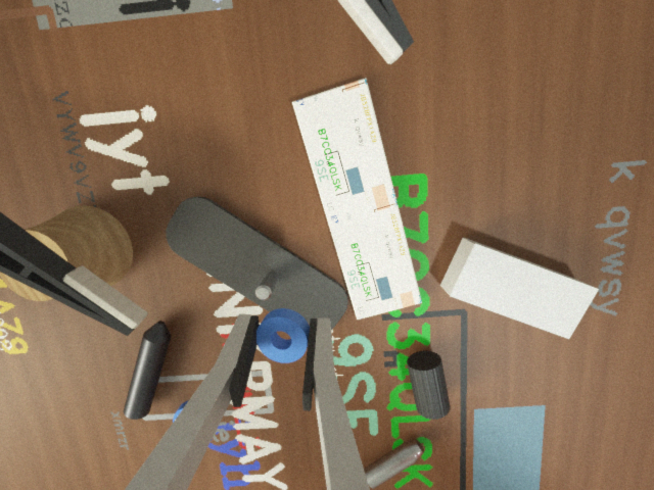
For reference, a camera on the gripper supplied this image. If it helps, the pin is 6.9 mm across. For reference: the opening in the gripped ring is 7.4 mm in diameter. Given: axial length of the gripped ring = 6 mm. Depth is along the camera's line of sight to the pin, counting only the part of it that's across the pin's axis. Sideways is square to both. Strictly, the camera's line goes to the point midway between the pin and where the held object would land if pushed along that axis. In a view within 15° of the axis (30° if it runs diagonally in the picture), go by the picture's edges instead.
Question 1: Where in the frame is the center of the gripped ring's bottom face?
(286,330)
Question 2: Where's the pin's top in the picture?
(263,293)
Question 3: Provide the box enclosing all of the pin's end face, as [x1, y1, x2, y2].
[257, 287, 269, 299]
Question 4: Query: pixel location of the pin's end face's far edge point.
(260,298)
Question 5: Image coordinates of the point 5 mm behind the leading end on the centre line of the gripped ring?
(282,338)
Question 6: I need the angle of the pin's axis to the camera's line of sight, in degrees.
25
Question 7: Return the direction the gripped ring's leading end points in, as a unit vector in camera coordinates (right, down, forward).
[0.15, -0.30, 0.94]
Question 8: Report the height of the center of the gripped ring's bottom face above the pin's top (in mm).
21.6
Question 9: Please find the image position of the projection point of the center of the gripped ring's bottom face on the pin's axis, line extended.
(250,315)
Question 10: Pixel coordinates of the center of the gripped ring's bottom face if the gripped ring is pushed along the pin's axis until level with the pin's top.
(293,306)
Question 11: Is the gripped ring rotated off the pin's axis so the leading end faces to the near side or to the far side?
near side
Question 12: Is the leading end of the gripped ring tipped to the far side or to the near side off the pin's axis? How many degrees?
7 degrees to the near side
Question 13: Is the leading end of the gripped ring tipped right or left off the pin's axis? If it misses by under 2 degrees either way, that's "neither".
right
